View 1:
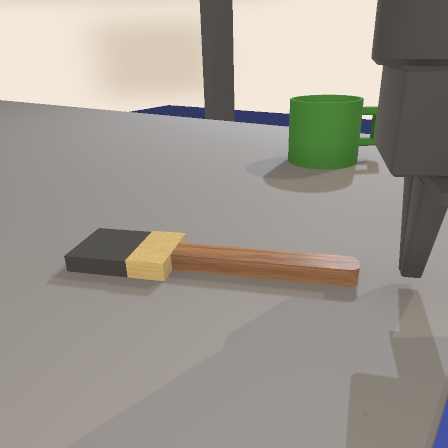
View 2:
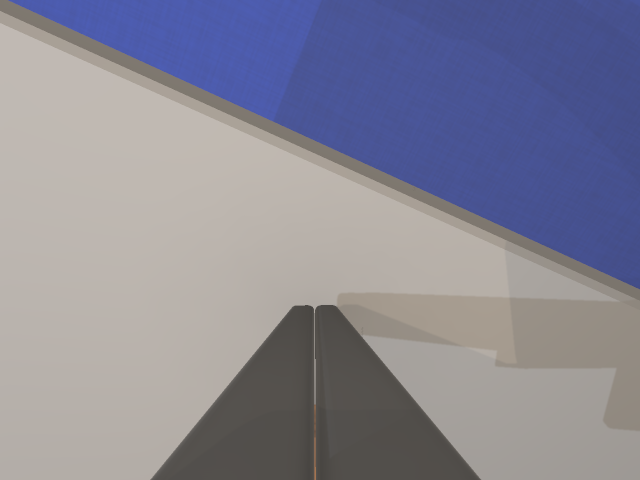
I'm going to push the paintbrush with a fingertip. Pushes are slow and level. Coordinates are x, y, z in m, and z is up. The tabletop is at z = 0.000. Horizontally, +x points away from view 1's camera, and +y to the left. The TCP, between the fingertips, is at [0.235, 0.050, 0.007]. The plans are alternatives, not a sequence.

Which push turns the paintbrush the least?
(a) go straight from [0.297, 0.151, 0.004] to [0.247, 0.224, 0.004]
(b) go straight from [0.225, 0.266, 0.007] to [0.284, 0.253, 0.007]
(a)
